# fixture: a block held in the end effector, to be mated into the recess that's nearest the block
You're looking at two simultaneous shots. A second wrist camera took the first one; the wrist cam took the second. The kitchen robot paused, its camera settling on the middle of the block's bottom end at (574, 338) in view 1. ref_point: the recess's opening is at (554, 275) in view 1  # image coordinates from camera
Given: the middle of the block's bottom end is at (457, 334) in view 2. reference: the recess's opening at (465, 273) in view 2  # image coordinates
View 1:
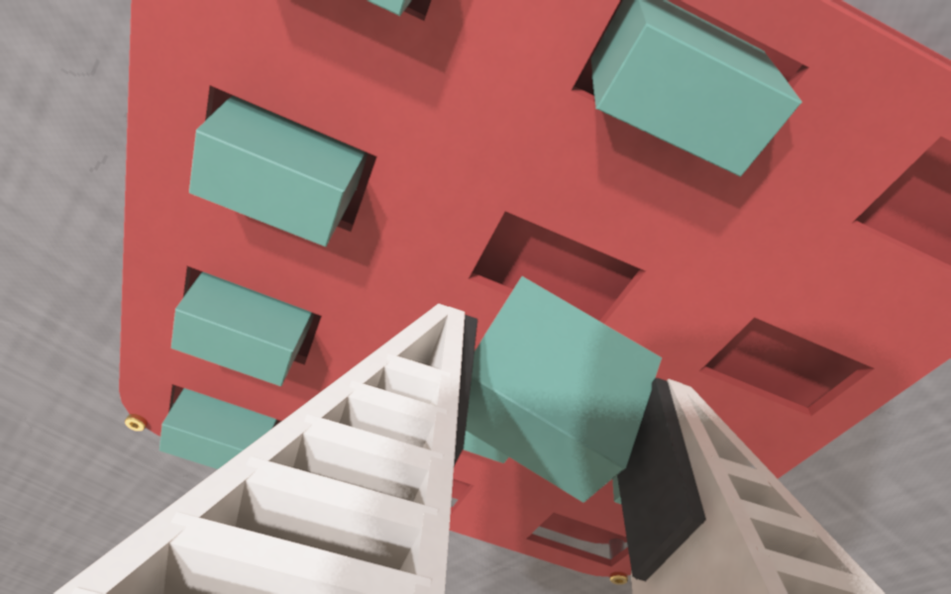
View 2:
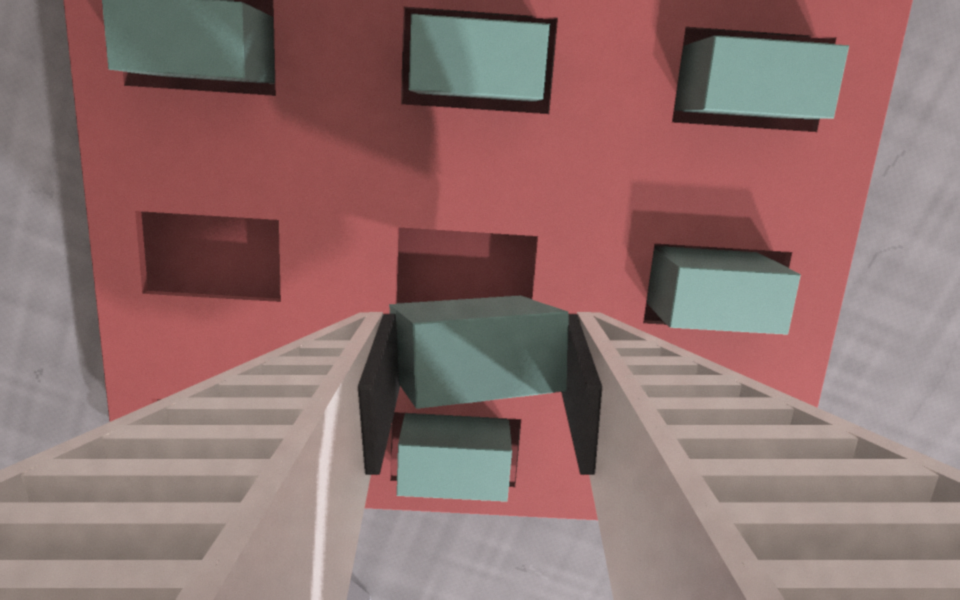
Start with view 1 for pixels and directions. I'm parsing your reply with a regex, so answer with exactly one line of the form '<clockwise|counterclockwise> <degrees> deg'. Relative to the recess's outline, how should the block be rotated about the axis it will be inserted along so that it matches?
clockwise 4 deg
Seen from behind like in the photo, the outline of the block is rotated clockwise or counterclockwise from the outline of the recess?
counterclockwise
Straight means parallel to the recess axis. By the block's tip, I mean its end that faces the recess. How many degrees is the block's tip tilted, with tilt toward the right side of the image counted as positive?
19°
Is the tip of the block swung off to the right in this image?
Yes.
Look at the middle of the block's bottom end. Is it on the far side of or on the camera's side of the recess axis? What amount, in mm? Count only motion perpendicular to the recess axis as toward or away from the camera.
camera's side, 4.8 mm
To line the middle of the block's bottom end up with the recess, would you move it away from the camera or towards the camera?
away
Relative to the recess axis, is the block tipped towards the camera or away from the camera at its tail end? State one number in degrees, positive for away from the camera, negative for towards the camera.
1
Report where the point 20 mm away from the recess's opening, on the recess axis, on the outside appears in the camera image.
(553, 347)
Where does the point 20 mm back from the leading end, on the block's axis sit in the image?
(529, 433)
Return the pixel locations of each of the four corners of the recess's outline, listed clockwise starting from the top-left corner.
(505, 210), (646, 271), (598, 331), (467, 279)
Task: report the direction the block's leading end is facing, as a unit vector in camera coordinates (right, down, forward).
[0.43, -0.62, 0.66]
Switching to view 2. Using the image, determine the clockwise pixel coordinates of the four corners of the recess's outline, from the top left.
(397, 227), (538, 236), (530, 316), (395, 308)
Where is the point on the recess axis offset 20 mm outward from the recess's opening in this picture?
(463, 299)
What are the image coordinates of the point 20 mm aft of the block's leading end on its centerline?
(492, 357)
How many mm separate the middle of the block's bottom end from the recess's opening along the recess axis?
22.9 mm
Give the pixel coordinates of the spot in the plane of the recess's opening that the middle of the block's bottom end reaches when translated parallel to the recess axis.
(460, 299)
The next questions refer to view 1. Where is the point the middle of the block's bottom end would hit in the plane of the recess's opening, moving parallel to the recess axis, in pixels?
(573, 254)
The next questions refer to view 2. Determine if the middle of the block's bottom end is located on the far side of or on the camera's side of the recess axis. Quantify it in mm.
far side, 5.9 mm
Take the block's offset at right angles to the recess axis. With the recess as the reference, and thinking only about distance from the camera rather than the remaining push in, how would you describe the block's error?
Further from the camera than the target
